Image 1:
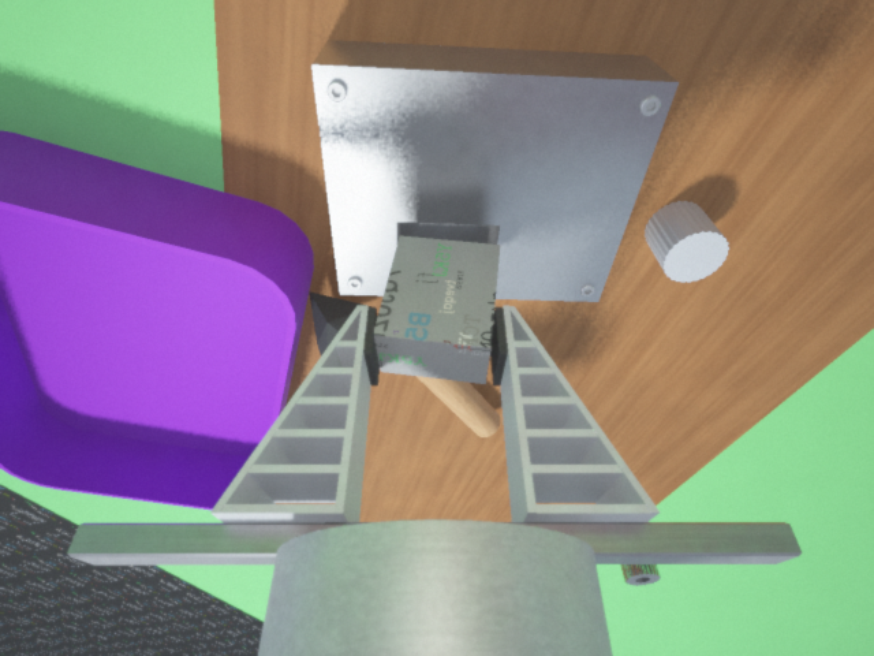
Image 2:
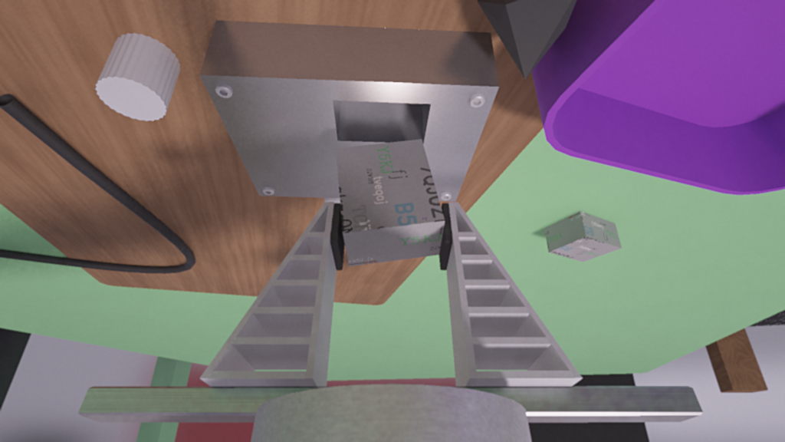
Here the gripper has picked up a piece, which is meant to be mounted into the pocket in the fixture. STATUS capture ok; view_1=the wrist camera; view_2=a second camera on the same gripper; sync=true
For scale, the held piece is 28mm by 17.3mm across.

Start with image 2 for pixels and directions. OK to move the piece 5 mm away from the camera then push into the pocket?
No. That move goes the wrong way. Tilt the piece's rear end 8.2° left and 11.3° away from the camera, pivoting on its leading end. Twist it 2.5° clockwise, as seen from its rear end. Move the piece 5 mm towards the camera. Then guide it straight in.
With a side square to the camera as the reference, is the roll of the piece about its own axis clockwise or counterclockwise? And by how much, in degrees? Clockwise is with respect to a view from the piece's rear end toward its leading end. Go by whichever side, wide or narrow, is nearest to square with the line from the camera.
Clockwise, 5.3°
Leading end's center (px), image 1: (449, 261)
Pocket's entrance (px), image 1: (446, 252)
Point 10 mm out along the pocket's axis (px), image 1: (447, 271)
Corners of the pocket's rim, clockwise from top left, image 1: (396, 221), (500, 225), (491, 279), (397, 276)
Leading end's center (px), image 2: (379, 162)
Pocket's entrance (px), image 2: (381, 123)
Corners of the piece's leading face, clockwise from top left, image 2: (335, 148), (421, 139), (419, 176), (341, 184)
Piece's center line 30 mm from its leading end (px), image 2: (392, 234)
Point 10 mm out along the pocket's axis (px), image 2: (380, 147)
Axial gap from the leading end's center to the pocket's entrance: 13 mm
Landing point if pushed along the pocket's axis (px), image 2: (380, 133)
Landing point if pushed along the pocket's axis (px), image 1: (448, 238)
